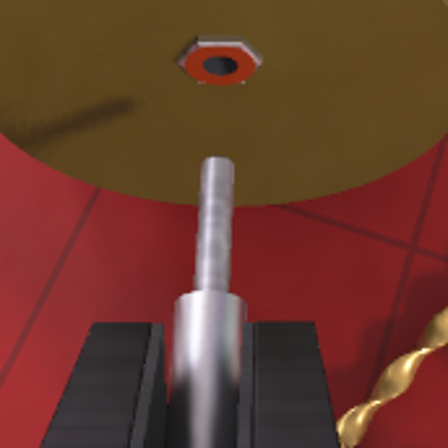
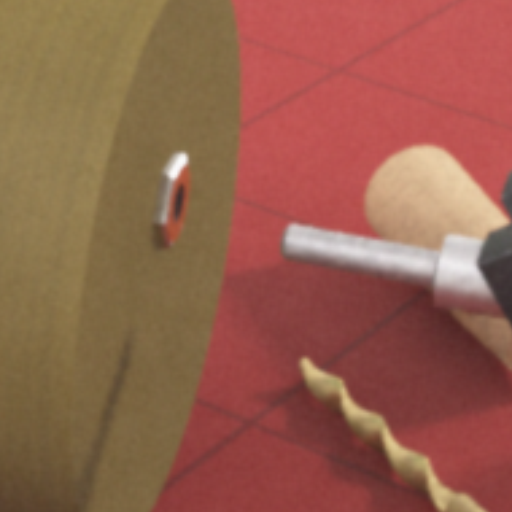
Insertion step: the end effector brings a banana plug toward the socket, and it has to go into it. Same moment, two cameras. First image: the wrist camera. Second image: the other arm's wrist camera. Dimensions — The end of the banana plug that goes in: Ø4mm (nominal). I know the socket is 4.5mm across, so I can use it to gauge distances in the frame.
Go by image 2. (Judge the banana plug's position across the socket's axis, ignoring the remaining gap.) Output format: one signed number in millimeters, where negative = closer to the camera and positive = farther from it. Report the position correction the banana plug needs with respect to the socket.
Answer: -1.2
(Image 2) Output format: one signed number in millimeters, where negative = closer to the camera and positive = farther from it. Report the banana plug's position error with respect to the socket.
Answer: 1.2
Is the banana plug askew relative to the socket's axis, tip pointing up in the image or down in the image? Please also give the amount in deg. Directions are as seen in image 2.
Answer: up, 0.4°
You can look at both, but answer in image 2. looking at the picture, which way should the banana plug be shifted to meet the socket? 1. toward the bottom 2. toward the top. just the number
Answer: 2
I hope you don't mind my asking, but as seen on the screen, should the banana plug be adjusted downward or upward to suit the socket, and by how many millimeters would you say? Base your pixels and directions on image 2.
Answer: Upward, 2.2 mm
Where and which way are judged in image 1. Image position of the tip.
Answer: [218, 161]
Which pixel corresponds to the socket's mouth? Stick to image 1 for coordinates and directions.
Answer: [220, 65]
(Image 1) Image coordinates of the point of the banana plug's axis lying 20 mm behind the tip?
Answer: [210, 323]
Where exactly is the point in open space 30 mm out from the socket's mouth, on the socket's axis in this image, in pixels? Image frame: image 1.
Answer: [211, 294]
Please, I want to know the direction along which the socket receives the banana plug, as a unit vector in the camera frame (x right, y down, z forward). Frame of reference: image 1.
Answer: [-0.01, -0.80, 0.61]
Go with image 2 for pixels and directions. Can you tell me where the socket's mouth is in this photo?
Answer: [178, 202]
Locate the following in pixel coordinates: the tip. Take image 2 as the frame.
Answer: [283, 241]
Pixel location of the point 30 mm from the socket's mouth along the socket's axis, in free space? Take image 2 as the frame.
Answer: [442, 249]
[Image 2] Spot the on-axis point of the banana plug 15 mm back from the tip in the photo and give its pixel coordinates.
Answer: [415, 265]
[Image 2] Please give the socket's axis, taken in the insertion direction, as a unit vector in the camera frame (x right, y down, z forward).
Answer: [-0.97, -0.19, 0.18]
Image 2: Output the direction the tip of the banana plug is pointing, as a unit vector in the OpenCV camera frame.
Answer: [-0.96, -0.20, 0.19]
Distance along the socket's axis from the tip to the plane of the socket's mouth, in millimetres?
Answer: 12.3 mm
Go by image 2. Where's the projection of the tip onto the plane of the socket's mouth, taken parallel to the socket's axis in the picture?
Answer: [177, 222]
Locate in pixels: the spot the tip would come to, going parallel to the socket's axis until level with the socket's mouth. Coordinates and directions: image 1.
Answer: [221, 76]
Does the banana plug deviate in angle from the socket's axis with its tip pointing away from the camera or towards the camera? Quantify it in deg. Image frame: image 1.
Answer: towards, 0.1°
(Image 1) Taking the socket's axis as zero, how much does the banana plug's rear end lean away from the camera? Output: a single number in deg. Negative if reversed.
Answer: 0.1
